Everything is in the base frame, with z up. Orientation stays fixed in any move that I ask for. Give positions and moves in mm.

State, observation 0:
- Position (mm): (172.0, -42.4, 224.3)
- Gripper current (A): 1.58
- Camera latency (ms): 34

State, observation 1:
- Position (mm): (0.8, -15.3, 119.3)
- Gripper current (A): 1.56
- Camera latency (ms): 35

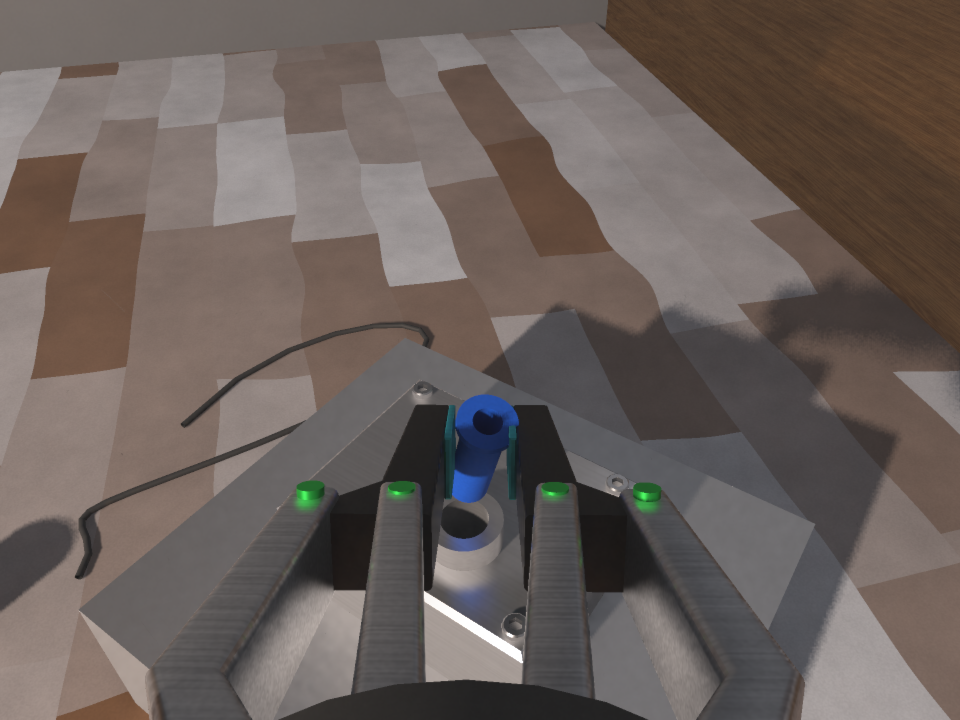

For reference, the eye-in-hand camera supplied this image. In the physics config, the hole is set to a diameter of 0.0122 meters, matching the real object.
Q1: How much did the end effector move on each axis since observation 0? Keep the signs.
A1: (-171.2, 27.1, -105.0)
